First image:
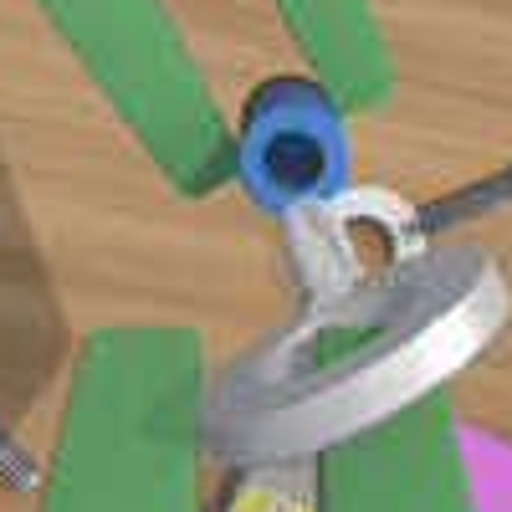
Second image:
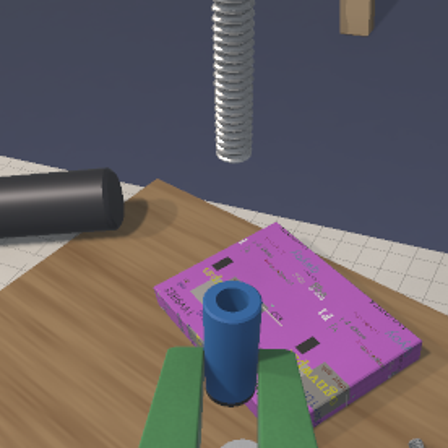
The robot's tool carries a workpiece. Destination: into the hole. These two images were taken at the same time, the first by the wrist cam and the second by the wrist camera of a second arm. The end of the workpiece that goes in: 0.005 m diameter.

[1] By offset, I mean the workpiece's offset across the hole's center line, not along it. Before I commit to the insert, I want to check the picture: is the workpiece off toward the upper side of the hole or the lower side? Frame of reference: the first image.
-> It's off toward the lower side in the picture.

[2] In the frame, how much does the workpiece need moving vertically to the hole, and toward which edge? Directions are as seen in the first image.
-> 1 mm, toward the top edge

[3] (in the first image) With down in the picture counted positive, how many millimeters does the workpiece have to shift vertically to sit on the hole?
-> -1 mm

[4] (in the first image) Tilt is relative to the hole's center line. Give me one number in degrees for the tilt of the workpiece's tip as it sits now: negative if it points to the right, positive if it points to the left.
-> +2°

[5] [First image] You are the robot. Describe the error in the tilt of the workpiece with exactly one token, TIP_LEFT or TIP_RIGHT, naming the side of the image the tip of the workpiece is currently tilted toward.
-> TIP_LEFT

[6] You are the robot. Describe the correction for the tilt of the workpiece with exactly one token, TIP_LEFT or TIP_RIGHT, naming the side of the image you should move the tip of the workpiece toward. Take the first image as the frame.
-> TIP_RIGHT

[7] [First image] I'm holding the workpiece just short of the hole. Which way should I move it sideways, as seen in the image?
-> Left.

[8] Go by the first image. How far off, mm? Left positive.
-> -1 mm

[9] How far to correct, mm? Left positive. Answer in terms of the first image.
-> 1 mm
